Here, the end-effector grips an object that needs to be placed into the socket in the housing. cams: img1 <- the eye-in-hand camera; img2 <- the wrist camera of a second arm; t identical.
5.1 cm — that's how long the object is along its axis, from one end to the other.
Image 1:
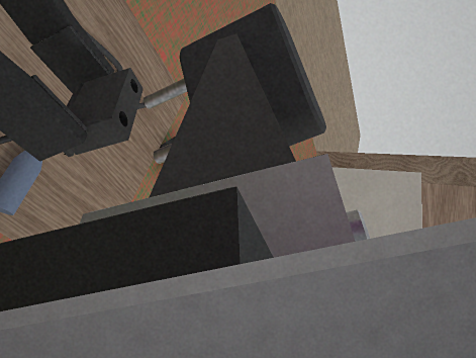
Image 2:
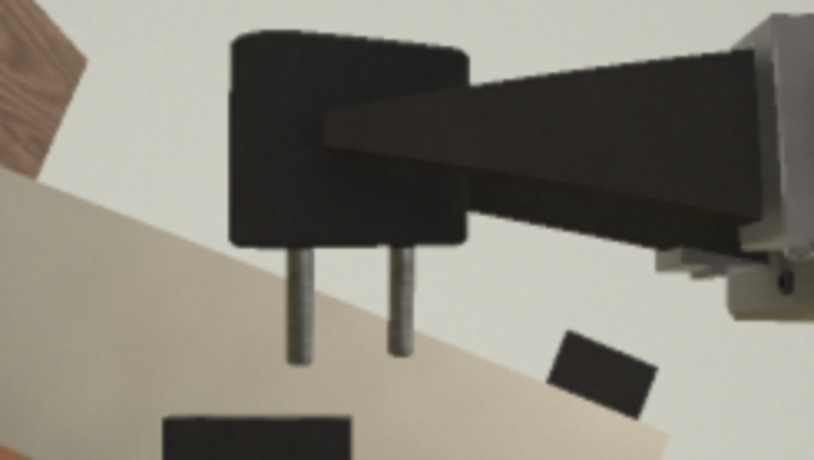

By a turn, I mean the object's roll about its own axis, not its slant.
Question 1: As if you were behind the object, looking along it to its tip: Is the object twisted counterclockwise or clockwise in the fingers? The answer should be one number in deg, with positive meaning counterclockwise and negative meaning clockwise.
30.8
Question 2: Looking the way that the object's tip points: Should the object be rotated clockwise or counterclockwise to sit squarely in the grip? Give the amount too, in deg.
30.8° clockwise
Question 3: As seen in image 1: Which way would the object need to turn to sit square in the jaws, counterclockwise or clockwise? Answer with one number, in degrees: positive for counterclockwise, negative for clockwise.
-30.8
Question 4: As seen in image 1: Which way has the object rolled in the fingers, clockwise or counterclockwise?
Counterclockwise
